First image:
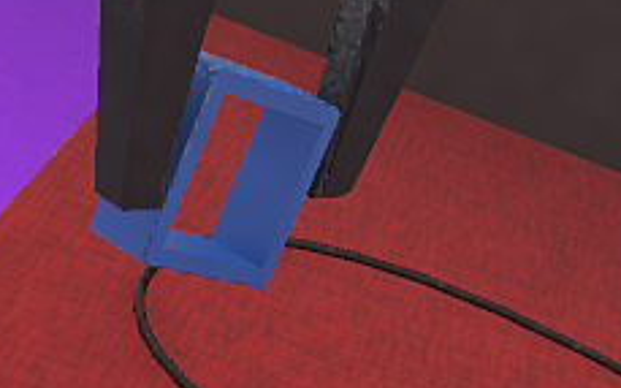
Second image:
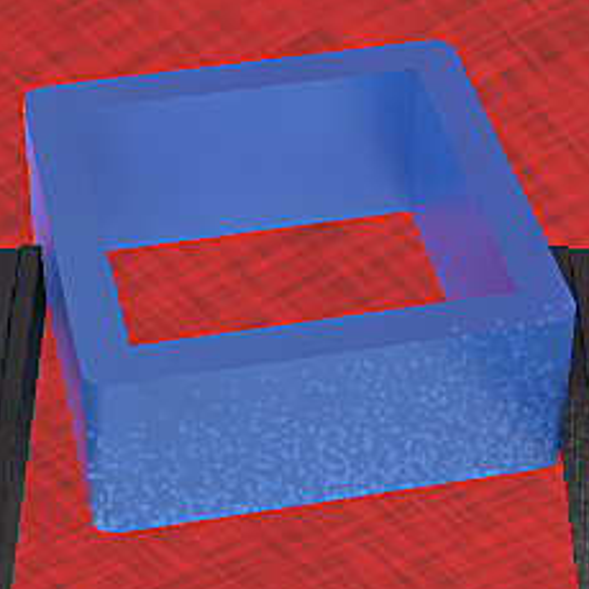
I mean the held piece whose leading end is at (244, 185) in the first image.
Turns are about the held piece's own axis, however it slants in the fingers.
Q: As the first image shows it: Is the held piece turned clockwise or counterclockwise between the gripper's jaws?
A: clockwise
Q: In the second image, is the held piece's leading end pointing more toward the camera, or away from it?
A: away
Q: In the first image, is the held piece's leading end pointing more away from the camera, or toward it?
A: toward
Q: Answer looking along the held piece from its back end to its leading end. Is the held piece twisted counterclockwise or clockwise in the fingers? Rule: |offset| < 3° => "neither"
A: counterclockwise
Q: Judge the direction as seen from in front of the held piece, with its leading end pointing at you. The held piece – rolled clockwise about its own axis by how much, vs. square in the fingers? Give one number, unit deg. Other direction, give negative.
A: 13
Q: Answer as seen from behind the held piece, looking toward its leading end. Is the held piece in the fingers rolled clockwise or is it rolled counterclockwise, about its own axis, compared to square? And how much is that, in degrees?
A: 13° counterclockwise
